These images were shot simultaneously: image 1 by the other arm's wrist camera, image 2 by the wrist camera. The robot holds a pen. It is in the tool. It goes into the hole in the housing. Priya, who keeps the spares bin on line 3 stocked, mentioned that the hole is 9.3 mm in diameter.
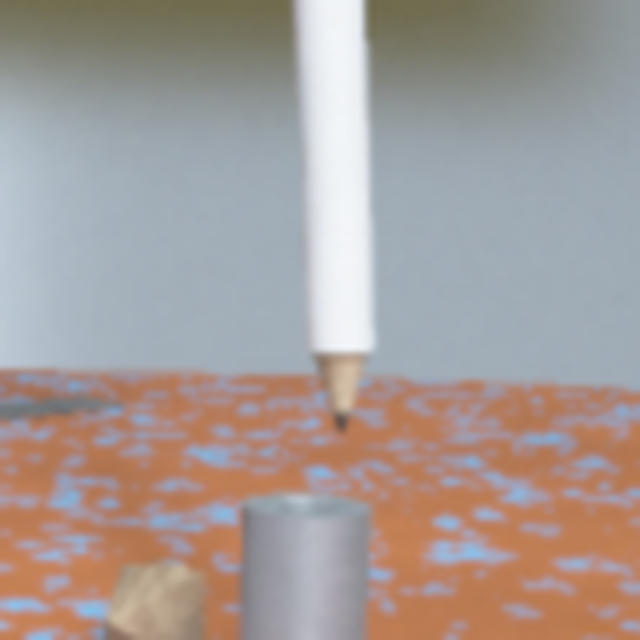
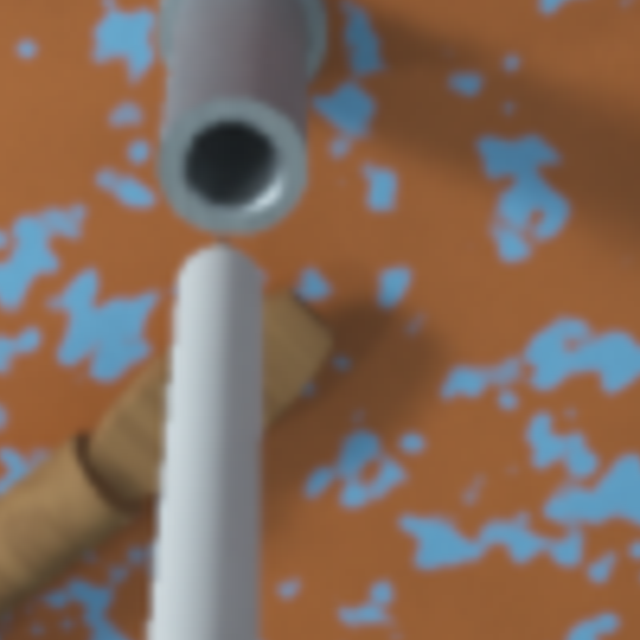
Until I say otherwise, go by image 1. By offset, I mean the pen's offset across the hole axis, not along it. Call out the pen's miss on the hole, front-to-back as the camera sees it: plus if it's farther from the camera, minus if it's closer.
+1.7 mm

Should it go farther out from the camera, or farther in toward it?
Farther in toward the camera, 1.7 mm.

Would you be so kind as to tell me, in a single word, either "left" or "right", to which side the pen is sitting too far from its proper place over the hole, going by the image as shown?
right

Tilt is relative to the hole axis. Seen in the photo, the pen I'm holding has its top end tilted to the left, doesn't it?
Yes

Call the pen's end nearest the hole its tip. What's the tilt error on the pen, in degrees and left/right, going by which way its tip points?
3.3° right

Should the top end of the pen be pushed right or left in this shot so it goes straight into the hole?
Right.
